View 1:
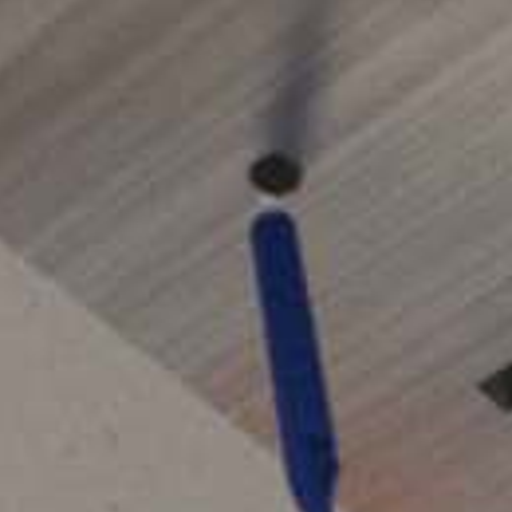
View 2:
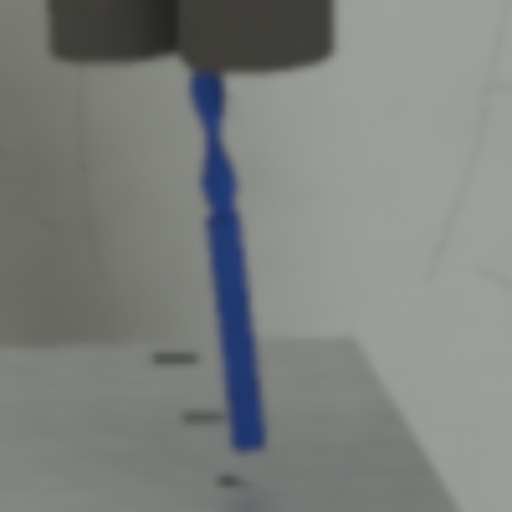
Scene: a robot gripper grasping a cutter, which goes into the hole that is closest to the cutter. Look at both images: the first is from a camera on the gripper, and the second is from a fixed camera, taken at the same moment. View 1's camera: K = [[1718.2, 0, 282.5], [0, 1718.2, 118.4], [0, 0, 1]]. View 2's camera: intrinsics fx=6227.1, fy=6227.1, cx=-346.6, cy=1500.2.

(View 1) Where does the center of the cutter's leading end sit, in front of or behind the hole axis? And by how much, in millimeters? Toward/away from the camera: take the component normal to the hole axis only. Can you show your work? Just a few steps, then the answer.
View 1: leading end at (272, 226), hole at (275, 179)
View 2: leading end at (250, 449), hole at (234, 480)
Let g be the gap along the axis, d the offset away from view 1's camera, and s the offset to the right in view 1
s ≈ -0.1 mm
In view 1 it looks 3.5 mm out along the axis: 0.61 g + 0.79 d = 3.5
In view 2 it looks 3.0 mm out along the axis: 0.97 g + 0.18 d + 0.14 s = 3.0
Solving: g = 2.7 mm, d = 2.4 mm
So: 2.4 mm behind
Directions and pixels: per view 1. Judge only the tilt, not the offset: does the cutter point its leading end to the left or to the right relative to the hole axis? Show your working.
Leading end at (272, 226)
20 mm back along its center line: (304, 418)
If it were straight, that would be at (262, 424)
The difference has a component of 41.7 px to the right
At about 15.69 px/mm, that's 41.7 / 15.69 = 2.7 mm
Its tail end leans asin(2.7 / 20) = 8° that way, so its leading end points to the left
So: left
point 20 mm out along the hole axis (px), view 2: (235, 275)
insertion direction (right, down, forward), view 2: [0.03, 0.92, 0.38]
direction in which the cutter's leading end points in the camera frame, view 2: [0.15, 0.94, 0.31]
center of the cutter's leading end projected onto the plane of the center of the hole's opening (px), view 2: (249, 476)
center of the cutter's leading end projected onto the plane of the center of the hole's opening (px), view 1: (273, 203)
